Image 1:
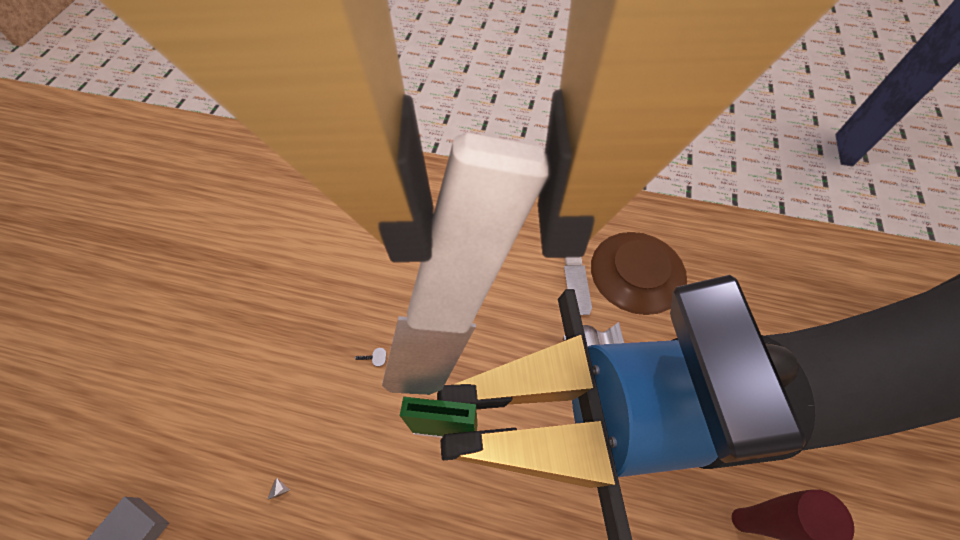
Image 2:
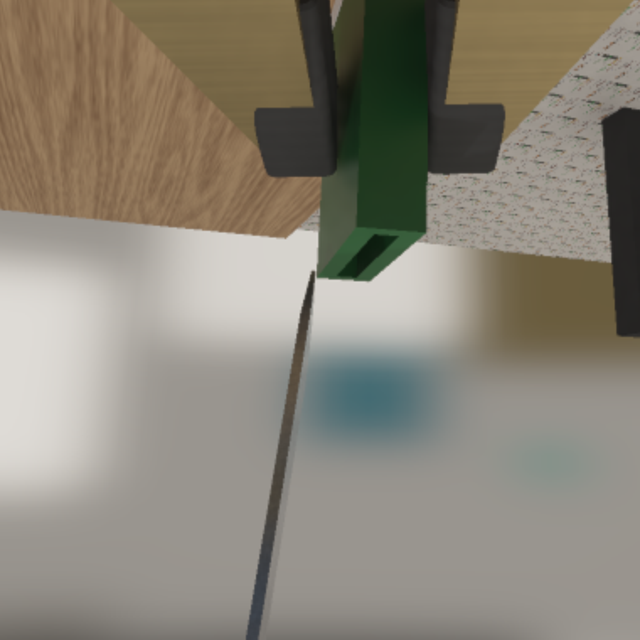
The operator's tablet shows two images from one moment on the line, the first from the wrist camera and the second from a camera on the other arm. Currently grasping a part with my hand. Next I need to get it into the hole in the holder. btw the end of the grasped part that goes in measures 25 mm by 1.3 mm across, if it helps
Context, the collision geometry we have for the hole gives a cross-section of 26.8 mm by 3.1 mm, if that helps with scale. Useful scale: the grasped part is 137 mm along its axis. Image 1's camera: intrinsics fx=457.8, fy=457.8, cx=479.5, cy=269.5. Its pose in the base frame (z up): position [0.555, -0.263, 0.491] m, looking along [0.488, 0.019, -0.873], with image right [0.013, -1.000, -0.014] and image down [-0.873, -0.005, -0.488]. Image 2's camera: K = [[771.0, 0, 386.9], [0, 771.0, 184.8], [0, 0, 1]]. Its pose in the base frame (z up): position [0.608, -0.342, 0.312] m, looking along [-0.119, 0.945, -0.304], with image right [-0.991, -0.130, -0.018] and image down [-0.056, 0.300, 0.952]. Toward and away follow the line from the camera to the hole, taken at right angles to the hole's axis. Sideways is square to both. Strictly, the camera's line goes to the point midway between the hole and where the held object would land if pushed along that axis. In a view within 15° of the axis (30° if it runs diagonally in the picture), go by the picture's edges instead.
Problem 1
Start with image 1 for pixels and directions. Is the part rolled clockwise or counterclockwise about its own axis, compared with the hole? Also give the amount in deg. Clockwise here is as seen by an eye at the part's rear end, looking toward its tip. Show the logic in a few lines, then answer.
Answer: Across its tip, its midline runs from (390, 391) to (429, 394)
Matched to the hole, that would run from (390, 389) to (429, 396)
So it's rolled about 8° counterclockwise
Answer: Counterclockwise, 8 degrees
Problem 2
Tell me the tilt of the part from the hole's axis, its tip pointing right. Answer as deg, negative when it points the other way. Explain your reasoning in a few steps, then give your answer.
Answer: Tip at (409, 393)
50 mm back along its center line: (429, 342)
If it were straight, that would be at (388, 354)
The difference has a component of 42.8 px right
At about 3.01 px/mm, that's 42.8 / 3.01 = 14.2 mm
Its rear end leans asin(14.2 / 50) = 16° that way, so its tip points left
Answer: -16
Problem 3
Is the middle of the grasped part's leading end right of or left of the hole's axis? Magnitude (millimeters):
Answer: Left, 7.4 mm
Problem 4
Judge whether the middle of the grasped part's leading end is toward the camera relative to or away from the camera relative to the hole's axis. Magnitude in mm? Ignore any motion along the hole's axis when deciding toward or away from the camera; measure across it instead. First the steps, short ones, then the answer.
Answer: Image 1: tip at (409, 393), hole at (437, 410)
Image 2: tip at (311, 297), hole at (364, 258)
Let g be the gap along the axis, d the offset away from image 1's camera, and s the offset to the right in image 1
s ≈ -7.4 mm
In image 1 it looks 11.4 mm out along the axis: 0.24 g + 0.97 d + 0.07 s = 11.4
In image 2 it looks 5.8 mm out along the axis: 0.98 g + 0.09 d - 0.19 s = 5.8
Solving: g = 3.4 mm, d = 11.4 mm
Answer: Away, 11.4 mm
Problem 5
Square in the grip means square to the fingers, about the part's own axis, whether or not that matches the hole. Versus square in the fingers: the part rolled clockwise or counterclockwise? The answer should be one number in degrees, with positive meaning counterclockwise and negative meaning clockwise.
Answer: 1
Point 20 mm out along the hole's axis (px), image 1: (433, 398)
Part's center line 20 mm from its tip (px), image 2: (289, 435)
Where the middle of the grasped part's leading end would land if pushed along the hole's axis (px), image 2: (313, 273)
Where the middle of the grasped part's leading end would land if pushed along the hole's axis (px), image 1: (411, 395)
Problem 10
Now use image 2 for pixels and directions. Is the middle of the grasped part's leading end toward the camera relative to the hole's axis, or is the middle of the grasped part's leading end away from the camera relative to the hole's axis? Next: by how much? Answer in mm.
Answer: Away, 11.7 mm
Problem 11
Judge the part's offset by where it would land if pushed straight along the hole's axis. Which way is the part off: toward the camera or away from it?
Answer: Away from the camera, 11.7 mm.
